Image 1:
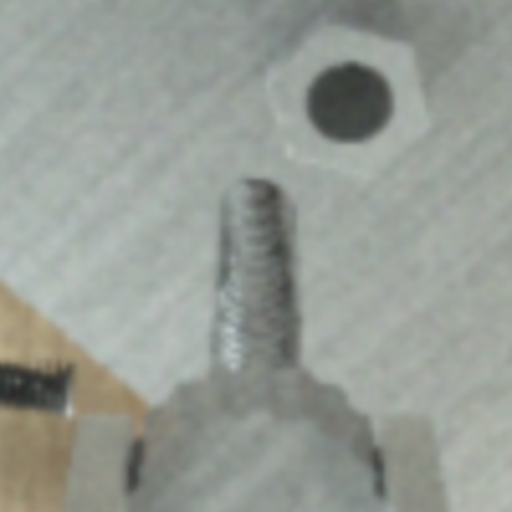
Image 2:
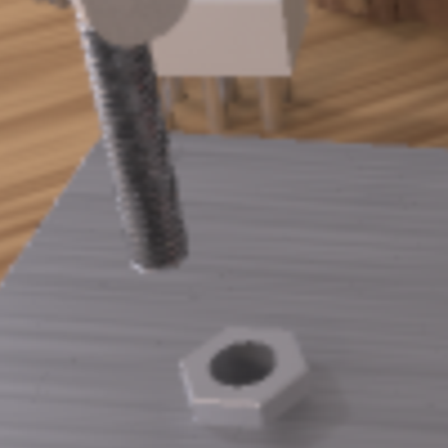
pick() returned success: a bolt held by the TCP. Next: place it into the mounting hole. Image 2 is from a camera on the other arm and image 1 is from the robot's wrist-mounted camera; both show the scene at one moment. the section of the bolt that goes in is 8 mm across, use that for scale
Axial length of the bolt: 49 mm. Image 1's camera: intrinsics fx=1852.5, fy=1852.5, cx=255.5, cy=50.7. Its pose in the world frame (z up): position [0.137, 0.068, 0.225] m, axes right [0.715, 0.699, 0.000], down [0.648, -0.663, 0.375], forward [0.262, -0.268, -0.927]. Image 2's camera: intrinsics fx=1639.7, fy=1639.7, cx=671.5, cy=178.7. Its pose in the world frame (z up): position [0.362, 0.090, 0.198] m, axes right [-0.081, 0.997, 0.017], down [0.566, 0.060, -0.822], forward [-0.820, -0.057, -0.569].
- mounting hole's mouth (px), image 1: (349, 103)
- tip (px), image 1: (256, 212)
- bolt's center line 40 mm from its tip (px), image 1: (256, 449)
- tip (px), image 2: (159, 256)
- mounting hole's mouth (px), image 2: (243, 363)
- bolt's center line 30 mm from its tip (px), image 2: (120, 62)
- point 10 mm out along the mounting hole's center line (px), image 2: (233, 306)
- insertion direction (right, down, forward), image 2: [-0.02, 0.82, 0.57]
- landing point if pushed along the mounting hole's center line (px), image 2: (176, 342)
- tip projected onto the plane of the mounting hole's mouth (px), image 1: (256, 147)

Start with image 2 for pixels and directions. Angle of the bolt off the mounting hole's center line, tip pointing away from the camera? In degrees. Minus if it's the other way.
0.0

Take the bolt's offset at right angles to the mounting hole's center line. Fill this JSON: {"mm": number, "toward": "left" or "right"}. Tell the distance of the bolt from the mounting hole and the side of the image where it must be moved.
{"mm": 8.1, "toward": "right"}

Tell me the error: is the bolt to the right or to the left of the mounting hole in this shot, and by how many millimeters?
To the left, 8.1 millimeters

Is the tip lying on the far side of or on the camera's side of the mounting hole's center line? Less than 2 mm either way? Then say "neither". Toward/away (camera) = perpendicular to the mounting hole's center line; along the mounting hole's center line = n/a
far side
